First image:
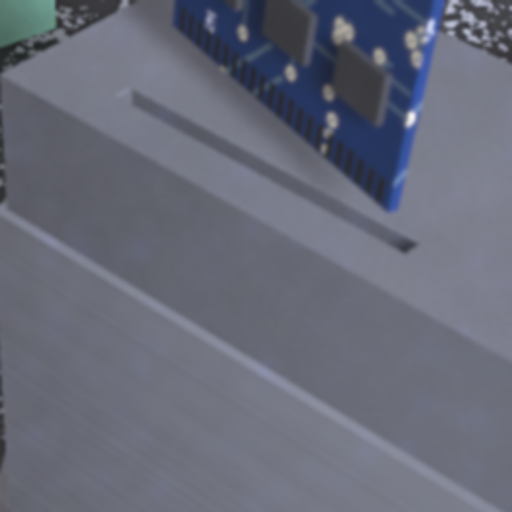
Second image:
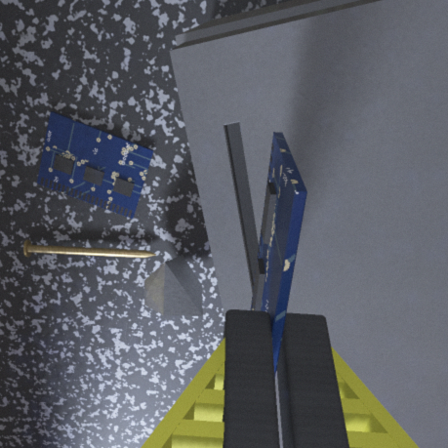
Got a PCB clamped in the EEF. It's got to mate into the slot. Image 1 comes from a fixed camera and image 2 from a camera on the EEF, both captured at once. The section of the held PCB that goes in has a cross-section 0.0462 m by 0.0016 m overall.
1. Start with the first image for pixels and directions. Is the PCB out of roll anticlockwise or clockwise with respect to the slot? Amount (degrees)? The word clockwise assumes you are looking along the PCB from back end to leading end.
15° clockwise
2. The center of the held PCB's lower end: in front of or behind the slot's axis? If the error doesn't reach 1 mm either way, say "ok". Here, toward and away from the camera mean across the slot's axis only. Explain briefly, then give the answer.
The first image: leading end at (278, 113), slot at (261, 165)
The second image: leading end at (261, 251), slot at (250, 239)
Let g be the gap along the axis, d the offset away from the first image's camera, and s the offset to the right in the first image
s ≈ 1.5 mm
In the first image it looks 6.5 mm out along the axis: 0.82 g + 0.58 d = 6.5
In the second image it looks 2.4 mm out along the axis: 0.38 g - 0.67 d + 0.64 s = 2.4
Solving: g = 6.7 mm, d = 1.7 mm
So: Behind
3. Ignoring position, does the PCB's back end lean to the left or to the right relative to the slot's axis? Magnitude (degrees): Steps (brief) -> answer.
Leading end at (278, 113)
10 mm back along its center line: (289, 41)
If it were straight, that would be at (284, 42)
The difference has a component of 4.3 px to the right
At about 8.32 px/mm, that's 4.3 / 8.32 = 0.5 mm
Its back end leans asin(0.5 / 10) = 3° that way, so its leading end points to the left
So: 3° right
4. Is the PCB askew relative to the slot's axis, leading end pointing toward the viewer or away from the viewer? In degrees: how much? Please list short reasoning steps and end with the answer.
If it were straight, the PCB would be seen about 57° from end-on
It's seen about 58° from end-on
Its back end leans 58 - 57 = 1° away from the viewer, so its leading end points toward the viewer
So: 1° toward
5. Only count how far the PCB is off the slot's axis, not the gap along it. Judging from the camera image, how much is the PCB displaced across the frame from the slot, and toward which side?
1.5 mm toward the right
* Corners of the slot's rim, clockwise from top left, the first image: (117, 95), (131, 87), (419, 242), (405, 252)
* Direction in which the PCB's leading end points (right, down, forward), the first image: [-0.10, 0.71, 0.70]
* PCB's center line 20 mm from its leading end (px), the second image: (269, 300)
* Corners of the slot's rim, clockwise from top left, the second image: (224, 125), (239, 122), (272, 332), (260, 333)
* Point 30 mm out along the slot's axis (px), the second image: (249, 308)
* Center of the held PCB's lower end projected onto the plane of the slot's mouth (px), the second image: (261, 238)
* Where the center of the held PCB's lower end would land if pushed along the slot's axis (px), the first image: (274, 158)
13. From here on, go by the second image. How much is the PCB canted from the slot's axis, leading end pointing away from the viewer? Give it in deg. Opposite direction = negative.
-1
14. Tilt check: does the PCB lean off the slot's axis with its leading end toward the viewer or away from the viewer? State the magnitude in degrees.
1° toward
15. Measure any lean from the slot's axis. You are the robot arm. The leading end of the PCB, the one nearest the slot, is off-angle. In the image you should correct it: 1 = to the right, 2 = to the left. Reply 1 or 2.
1
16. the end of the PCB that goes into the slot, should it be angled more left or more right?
right
